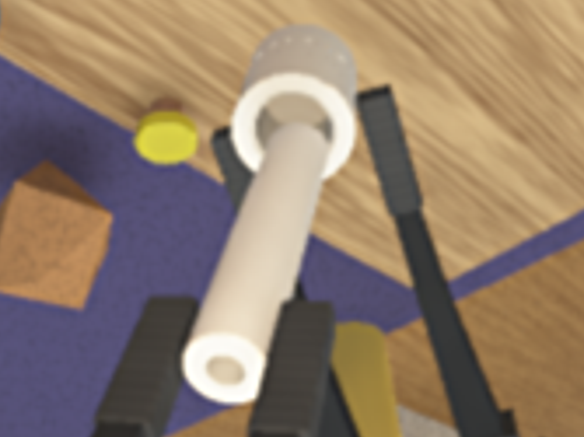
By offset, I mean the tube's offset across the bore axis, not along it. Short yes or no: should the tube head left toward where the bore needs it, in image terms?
Yes

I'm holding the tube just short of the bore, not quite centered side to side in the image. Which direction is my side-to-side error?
Rightward.

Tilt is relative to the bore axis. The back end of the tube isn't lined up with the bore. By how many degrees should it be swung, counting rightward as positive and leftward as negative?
+5°

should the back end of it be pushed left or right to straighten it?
right

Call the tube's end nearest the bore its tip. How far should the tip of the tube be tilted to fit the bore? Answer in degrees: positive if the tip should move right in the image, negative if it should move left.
-5°

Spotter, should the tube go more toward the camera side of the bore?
Yes

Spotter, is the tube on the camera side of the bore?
No

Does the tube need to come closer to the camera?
Yes.
